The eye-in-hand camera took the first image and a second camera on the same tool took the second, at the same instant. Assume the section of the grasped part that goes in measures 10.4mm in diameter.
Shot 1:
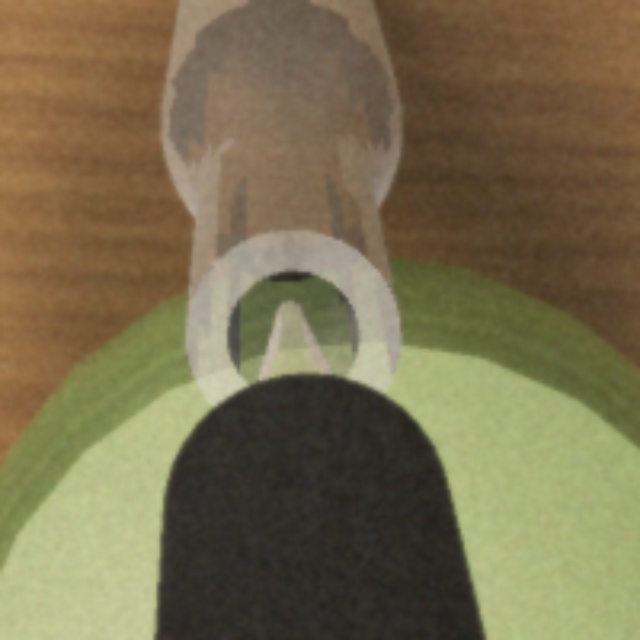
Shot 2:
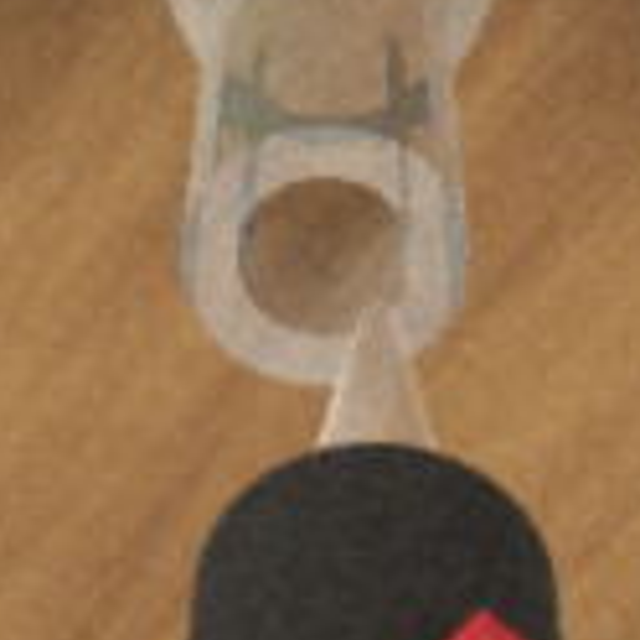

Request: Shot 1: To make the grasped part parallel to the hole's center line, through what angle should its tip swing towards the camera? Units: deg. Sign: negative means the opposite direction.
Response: -1

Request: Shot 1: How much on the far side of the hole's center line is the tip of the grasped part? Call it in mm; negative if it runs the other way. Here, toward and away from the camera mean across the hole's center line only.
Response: -4

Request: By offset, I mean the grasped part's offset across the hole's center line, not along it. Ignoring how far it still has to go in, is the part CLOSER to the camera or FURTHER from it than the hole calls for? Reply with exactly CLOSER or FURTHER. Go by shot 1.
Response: CLOSER

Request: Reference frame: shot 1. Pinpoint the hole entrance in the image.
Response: (293, 336)

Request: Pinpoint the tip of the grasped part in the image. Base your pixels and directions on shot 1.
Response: (289, 313)

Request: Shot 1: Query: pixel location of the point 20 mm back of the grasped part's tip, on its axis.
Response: (302, 455)

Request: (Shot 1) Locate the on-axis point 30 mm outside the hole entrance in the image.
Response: (305, 563)

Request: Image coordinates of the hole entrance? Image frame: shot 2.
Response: (325, 257)

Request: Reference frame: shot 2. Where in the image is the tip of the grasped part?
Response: (378, 316)

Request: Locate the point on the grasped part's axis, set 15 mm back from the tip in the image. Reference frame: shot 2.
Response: (376, 463)

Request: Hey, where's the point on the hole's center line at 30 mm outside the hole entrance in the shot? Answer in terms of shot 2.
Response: (320, 558)

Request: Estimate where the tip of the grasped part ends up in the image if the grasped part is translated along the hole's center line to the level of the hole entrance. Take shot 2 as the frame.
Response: (377, 283)

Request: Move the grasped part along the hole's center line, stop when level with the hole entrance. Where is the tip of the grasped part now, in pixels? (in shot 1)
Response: (288, 292)

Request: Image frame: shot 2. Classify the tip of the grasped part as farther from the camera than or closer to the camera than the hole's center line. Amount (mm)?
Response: 2 mm farther

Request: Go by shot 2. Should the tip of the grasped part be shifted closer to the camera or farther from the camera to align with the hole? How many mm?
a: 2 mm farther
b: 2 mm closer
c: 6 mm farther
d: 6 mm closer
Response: b
